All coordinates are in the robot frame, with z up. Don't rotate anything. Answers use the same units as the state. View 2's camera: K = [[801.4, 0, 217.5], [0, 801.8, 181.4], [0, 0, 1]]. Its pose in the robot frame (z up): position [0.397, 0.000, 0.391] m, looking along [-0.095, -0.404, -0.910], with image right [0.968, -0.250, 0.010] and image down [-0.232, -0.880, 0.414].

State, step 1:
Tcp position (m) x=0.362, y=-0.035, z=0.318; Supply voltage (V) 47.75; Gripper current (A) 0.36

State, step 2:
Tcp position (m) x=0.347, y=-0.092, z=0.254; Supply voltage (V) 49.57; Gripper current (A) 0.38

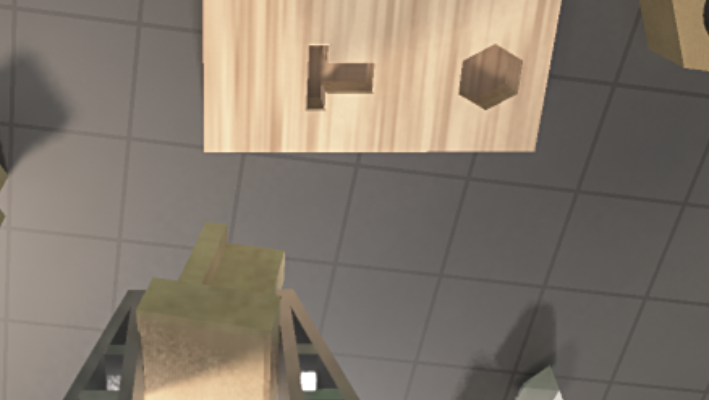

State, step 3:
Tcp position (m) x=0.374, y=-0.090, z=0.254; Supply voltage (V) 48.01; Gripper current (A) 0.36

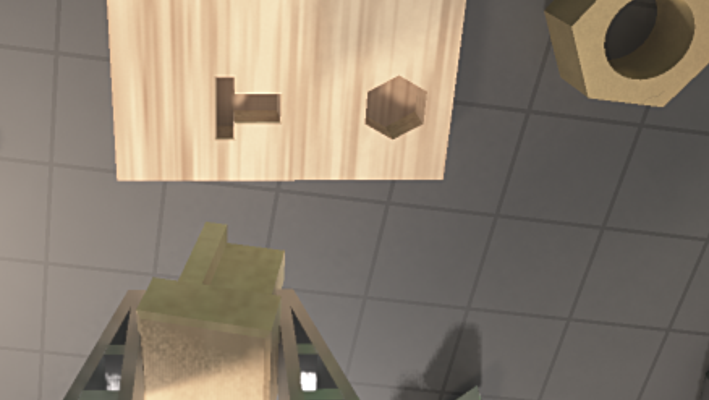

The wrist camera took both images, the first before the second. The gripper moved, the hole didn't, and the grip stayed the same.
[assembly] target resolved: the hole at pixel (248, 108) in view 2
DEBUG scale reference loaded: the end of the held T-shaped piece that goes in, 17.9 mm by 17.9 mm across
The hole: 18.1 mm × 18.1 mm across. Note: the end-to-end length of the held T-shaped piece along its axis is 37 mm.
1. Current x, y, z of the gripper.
x=0.374, y=-0.090, z=0.254
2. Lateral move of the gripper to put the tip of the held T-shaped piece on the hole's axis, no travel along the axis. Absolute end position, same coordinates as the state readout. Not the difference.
x=0.381, y=-0.075, z=0.254
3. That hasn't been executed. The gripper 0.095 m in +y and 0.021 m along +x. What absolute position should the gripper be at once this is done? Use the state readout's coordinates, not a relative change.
x=0.395, y=0.005, z=0.254
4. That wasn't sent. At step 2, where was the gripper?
x=0.347, y=-0.092, z=0.254
